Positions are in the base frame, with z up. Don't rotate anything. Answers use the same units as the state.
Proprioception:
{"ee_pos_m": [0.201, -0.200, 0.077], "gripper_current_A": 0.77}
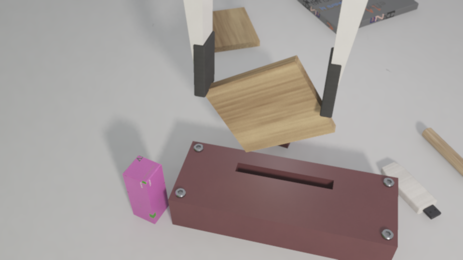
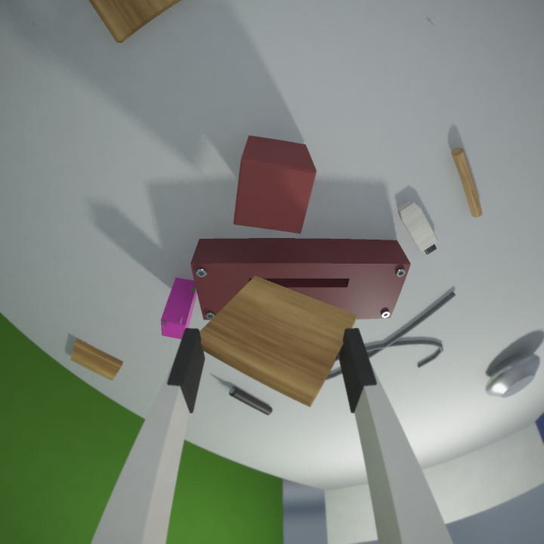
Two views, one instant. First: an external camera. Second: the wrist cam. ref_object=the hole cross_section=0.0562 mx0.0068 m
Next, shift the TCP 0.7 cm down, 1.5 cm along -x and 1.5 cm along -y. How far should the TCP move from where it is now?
[-0.015, -0.015, -0.007]
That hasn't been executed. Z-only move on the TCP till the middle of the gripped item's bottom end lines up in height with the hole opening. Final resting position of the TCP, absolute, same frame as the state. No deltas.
[0.201, -0.200, 0.056]
